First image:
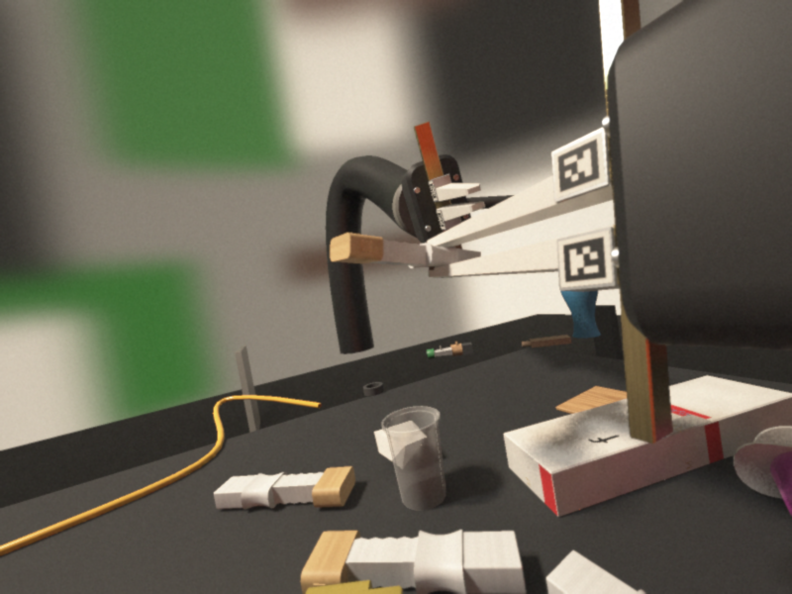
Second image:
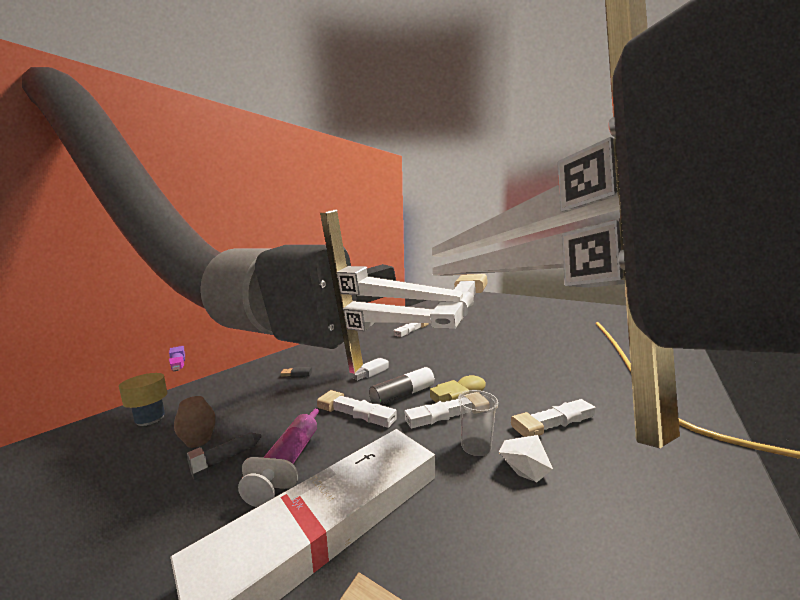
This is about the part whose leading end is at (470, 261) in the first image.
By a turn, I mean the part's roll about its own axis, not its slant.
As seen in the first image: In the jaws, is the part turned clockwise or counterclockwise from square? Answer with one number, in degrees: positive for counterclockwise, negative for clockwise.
-4.9
